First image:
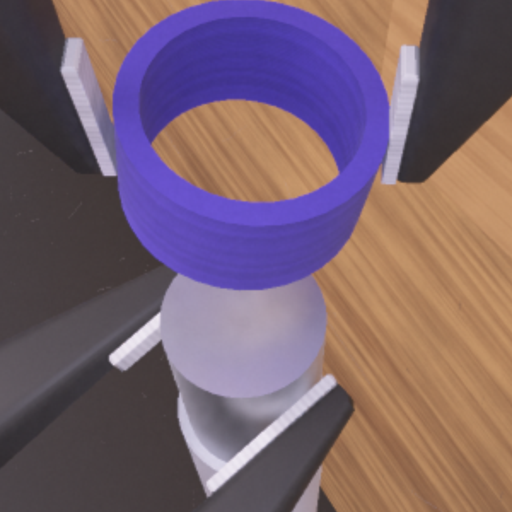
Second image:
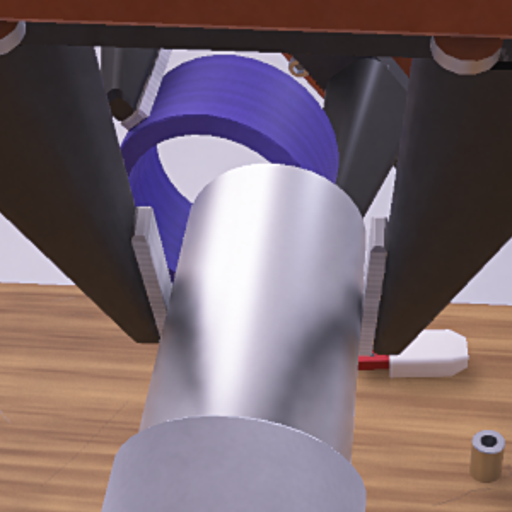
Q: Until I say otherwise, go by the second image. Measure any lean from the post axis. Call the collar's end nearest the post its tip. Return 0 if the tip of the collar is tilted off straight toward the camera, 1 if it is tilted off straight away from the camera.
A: 0
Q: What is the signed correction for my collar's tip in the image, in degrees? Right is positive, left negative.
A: 6°
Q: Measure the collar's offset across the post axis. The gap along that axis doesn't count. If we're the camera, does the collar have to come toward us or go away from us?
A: toward us
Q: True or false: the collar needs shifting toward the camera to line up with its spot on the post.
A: True
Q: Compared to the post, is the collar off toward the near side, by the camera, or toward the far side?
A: Toward the far side, 12.0 mm.
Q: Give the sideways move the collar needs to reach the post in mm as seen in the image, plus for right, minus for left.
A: +10.0 mm
